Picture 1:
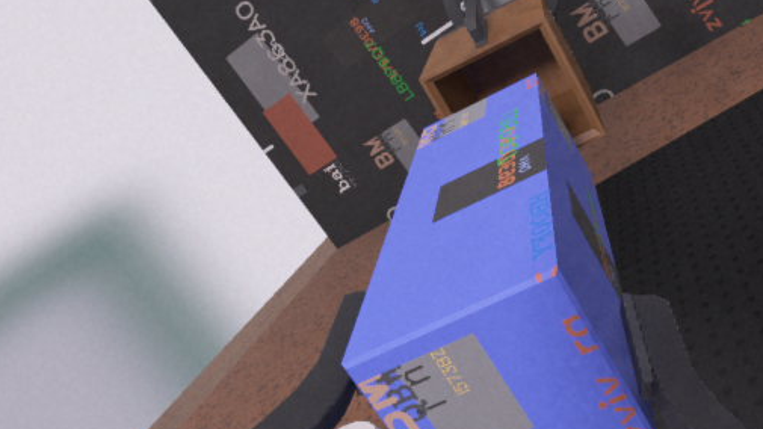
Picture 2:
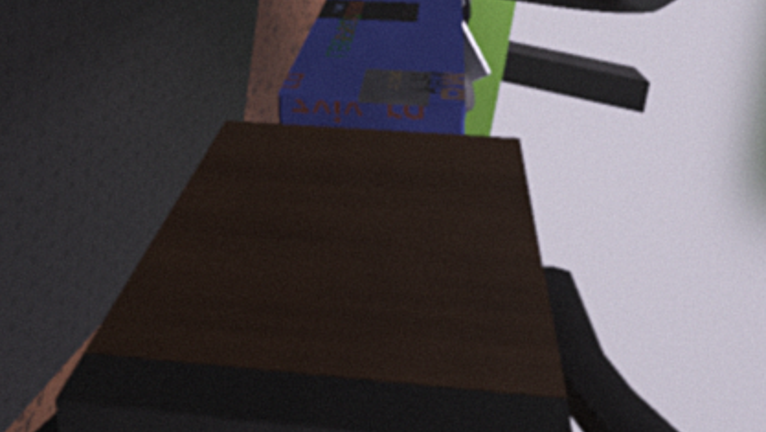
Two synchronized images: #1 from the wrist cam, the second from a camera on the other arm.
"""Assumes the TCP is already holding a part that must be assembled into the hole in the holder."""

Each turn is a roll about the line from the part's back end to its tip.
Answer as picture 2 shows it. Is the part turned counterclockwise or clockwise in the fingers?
clockwise

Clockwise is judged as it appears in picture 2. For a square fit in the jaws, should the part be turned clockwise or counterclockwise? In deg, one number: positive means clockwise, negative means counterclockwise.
-29

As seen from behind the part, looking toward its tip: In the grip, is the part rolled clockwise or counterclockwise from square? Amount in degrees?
29° counterclockwise

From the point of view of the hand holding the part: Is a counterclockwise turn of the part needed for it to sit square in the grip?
no
